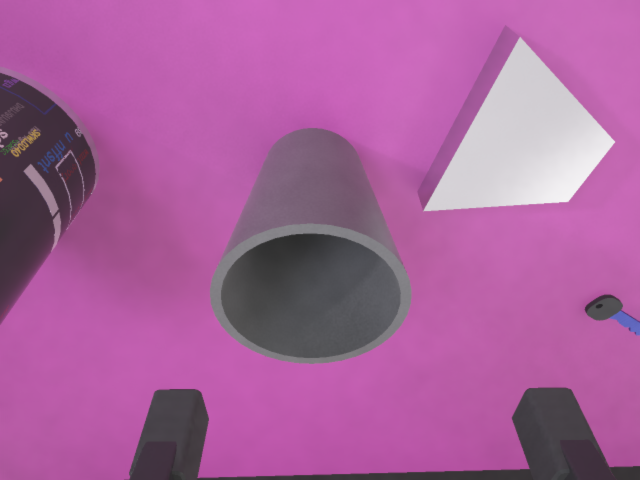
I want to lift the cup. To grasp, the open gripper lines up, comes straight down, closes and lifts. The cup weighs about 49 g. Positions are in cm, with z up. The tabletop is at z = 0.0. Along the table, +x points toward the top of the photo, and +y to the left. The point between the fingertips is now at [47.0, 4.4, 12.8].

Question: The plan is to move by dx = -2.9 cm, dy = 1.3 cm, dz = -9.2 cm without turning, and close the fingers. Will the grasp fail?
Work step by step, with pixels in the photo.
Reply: Open fingertips: [225, 247] and [393, 246]
Their height above the table: 3.6 cm
Way in: clear.
The fingers overlap it by 4.7 cm from their tips.
Width at the pads: 6.0 cm
Once gripped, the pads press on it head-on.
Weight: about 49 g
Center of mass: [312, 224], 1.5 cm horizontally from the middle of where it's gripped
The pads can hold that.
Answer: No.

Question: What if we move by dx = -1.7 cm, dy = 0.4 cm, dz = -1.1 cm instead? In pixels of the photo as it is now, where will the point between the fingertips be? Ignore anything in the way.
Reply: [341, 401]

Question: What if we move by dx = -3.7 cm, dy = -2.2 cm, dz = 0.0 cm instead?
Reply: [430, 475]

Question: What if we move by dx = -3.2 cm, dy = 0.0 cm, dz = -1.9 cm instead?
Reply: [351, 405]

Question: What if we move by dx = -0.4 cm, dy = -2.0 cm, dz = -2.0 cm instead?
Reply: [427, 345]

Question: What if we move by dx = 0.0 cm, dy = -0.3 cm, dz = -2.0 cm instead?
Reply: [369, 336]

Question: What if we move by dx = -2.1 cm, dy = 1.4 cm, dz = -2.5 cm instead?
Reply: [305, 367]
